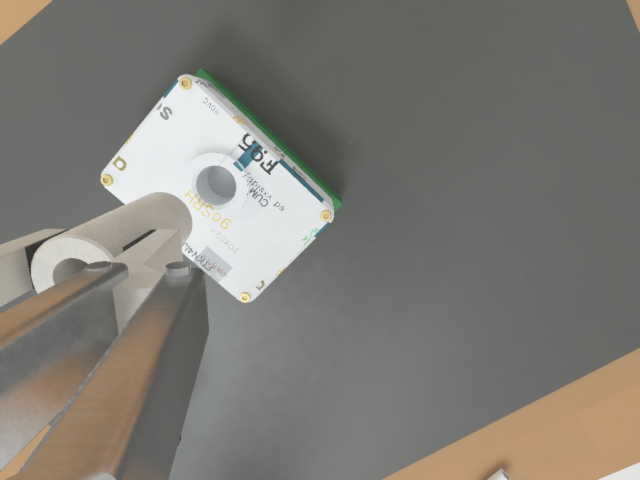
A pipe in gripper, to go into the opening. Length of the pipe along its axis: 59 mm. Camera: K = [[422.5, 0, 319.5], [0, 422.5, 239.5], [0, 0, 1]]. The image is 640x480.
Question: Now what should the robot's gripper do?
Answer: It's lined up and straight, so push it straight in.
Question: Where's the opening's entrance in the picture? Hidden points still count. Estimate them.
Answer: x=215, y=186
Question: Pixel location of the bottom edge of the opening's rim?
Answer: x=216, y=206
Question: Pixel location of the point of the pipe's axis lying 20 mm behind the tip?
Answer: x=141, y=235
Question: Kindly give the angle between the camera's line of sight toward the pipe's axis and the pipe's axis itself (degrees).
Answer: 24.7
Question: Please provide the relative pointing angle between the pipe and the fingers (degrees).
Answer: 0.8
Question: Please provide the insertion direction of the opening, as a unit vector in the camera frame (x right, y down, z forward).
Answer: [0.01, -0.28, 0.96]
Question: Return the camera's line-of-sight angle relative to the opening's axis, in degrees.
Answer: 17.0
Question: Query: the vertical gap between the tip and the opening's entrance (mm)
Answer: 80.0
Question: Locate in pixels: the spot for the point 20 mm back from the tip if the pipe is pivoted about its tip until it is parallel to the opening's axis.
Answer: x=140, y=235
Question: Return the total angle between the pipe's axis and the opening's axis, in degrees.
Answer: 0.3
